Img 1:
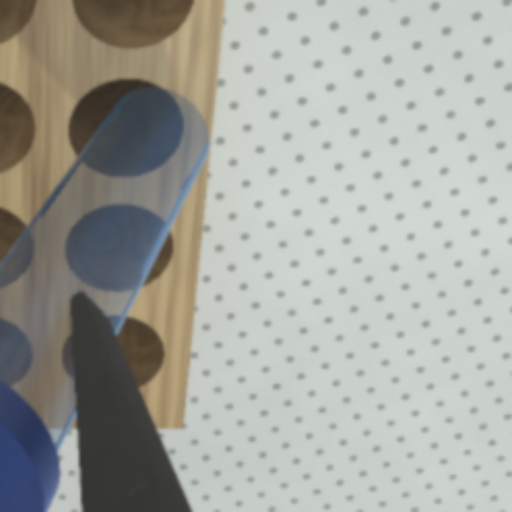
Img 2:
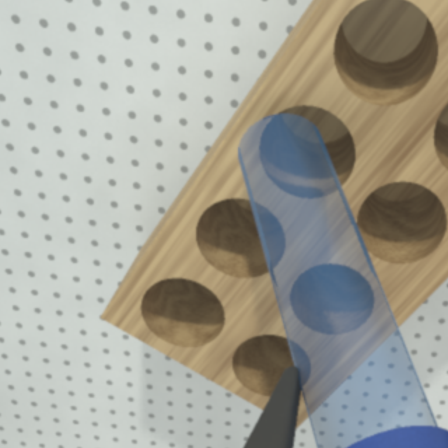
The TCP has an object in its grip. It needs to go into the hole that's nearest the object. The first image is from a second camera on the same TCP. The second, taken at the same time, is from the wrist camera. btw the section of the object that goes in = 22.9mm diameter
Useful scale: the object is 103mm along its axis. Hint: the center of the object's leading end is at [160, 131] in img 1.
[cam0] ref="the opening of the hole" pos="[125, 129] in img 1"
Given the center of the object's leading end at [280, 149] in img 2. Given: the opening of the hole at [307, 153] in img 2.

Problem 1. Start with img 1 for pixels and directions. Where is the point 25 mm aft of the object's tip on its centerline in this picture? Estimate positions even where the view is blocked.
[125, 188]
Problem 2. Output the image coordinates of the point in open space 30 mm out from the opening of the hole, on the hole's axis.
[141, 209]
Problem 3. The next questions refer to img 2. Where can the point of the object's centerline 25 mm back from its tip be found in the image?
[300, 210]
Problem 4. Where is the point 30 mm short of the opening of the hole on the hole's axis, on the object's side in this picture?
[297, 199]
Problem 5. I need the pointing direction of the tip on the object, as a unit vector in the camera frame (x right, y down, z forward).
[-0.28, -0.76, 0.59]
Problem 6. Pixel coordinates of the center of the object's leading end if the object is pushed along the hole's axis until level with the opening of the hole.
[282, 143]
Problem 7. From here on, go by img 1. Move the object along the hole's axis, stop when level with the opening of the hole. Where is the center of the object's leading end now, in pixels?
[157, 121]
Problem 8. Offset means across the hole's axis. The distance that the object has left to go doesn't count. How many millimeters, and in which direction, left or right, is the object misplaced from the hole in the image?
7.4 mm, right
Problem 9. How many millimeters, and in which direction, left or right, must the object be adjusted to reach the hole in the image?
7.4 mm, left
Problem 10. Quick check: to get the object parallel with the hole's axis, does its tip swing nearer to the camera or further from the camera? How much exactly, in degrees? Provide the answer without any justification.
8° nearer
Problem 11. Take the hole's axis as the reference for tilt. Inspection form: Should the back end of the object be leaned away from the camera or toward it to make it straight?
The back end should be leaned 8° away from the camera.
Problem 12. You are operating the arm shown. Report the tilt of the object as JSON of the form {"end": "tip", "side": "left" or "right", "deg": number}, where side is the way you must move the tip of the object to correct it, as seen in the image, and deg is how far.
{"end": "tip", "side": "left", "deg": 22}
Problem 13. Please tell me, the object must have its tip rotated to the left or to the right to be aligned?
To the left.
